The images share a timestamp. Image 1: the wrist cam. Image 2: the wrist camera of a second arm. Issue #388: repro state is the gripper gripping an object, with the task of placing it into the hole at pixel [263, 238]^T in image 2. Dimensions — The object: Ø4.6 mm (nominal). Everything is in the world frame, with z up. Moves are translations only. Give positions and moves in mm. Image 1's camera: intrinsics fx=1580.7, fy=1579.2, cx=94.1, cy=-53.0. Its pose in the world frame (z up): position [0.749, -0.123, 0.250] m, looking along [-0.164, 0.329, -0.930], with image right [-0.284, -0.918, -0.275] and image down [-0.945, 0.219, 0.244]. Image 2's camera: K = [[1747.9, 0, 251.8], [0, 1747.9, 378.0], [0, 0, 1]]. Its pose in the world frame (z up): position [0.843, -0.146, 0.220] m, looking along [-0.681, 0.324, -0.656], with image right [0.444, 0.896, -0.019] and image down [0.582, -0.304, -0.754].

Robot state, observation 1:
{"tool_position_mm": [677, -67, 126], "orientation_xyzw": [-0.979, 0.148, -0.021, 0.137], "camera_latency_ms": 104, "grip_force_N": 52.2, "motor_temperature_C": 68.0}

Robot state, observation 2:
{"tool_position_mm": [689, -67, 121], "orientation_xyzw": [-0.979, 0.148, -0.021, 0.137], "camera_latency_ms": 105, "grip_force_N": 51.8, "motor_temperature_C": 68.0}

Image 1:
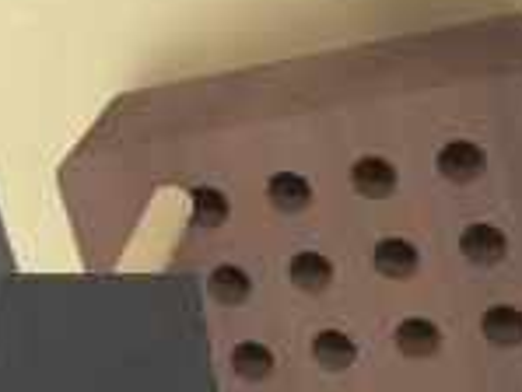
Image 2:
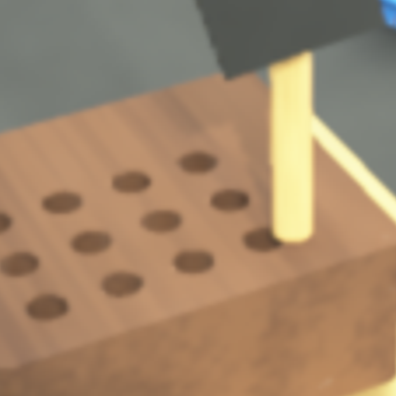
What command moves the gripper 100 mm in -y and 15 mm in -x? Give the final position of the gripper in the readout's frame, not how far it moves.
[674, -167, 121]

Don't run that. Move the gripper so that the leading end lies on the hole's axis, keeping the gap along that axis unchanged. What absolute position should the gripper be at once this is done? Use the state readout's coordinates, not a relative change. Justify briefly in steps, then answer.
Now at [689, -67, 121]
Move by [-1, -3, 0]
x: 689 - 1 = 688
y: -67 - 3 = -70
z: 121 + 0 = 121
Final answer: [688, -70, 121]
